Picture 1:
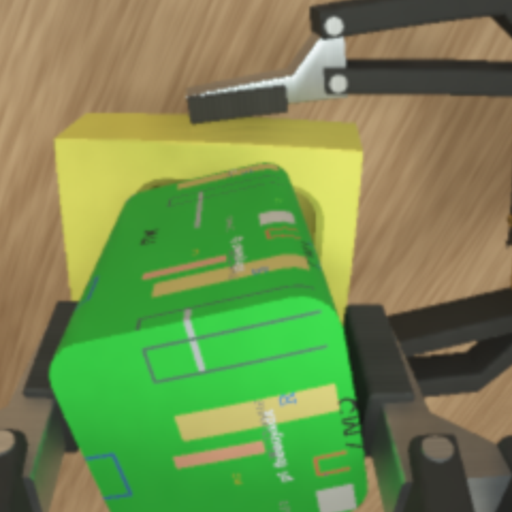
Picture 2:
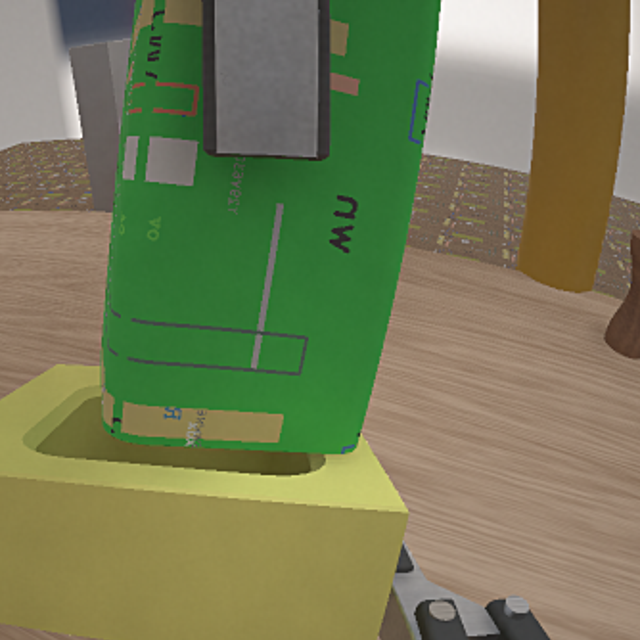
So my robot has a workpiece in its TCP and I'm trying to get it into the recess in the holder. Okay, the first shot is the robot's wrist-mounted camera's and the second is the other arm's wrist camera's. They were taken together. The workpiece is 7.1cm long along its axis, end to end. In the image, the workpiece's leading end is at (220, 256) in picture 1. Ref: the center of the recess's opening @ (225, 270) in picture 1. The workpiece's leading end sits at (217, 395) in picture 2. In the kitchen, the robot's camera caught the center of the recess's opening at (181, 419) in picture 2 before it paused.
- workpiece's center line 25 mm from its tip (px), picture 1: (219, 302)
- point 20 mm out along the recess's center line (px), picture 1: (214, 311)
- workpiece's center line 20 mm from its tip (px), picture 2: (234, 286)
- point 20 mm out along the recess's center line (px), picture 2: (187, 308)
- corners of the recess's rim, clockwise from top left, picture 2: (20, 448), (92, 384), (293, 399), (318, 474)
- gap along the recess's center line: 4.7 mm
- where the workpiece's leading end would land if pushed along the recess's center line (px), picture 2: (215, 421)
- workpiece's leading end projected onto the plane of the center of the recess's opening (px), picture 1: (222, 248)

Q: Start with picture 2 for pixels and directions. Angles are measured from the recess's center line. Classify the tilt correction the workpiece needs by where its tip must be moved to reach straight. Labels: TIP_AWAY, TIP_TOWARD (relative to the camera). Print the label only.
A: TIP_TOWARD

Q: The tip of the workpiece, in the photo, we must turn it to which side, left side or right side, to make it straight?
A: right

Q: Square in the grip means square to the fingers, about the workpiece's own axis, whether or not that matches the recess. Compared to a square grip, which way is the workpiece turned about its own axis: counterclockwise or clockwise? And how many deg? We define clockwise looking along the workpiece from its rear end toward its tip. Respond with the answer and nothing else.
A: 15° counterclockwise

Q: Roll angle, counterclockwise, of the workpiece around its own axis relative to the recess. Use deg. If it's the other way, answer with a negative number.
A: 15

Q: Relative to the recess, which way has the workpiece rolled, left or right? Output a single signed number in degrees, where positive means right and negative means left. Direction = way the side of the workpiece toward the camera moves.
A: 15
